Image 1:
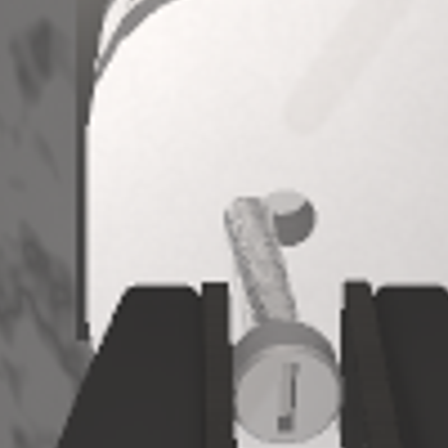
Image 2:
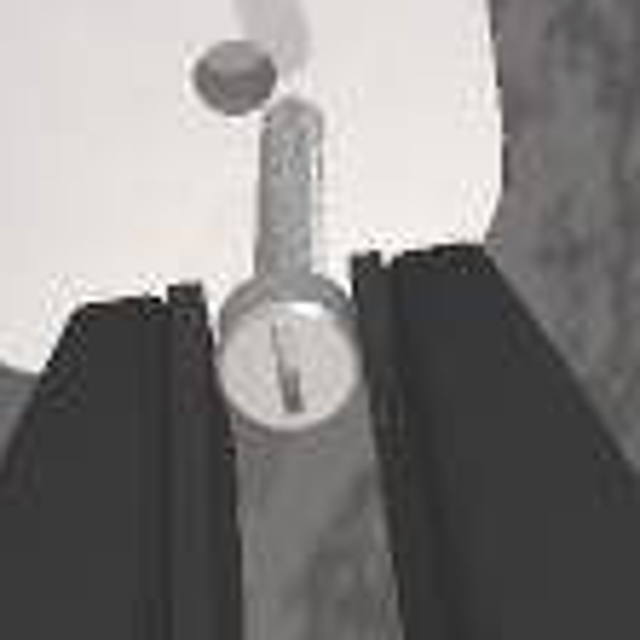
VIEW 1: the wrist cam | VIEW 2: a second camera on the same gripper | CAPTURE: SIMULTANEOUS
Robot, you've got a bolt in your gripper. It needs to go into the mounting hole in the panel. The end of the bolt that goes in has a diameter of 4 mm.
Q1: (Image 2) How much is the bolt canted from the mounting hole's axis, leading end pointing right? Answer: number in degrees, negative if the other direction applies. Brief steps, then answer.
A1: Leading end at (292, 124)
20 mm back along its center line: (290, 281)
If it were straight, that would be at (311, 278)
The difference has a component of 22.0 px left
At about 18.58 px/mm, that's 22.0 / 18.58 = 1.2 mm
Its rear end leans asin(1.2 / 20) = 3° that way, so its leading end points right
So: 3

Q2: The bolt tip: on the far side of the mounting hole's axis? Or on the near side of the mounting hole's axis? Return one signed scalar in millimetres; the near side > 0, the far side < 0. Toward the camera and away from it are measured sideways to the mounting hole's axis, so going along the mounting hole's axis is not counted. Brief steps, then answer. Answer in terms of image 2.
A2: Image 2: leading end at (292, 124), mounting hole at (234, 78)
Image 1: leading end at (247, 217), mounting hole at (284, 218)
Let g be the gap along the axis, d the offset away from image 2's camera, and s the offset to the right in image 2
s ≈ 3.3 mm
In image 2 it looks 3.1 mm out along the axis: 0.39 g + 0.92 d - 0.03 s = 3.1
In image 1 it looks -0.4 mm out along the axis: 0.41 g - 0.89 d - 0.18 s = -0.4
Solving: g = 4.2 mm, d = 1.7 mm
So: -1.7
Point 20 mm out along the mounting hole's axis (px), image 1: (297, 330)
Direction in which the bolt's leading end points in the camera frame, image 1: [-0.08, -0.31, 0.95]
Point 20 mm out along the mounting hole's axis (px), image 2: (245, 222)
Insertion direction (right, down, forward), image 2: [-0.02, -0.34, 0.94]
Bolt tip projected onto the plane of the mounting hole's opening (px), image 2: (289, 97)
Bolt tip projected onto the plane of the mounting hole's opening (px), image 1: (246, 197)
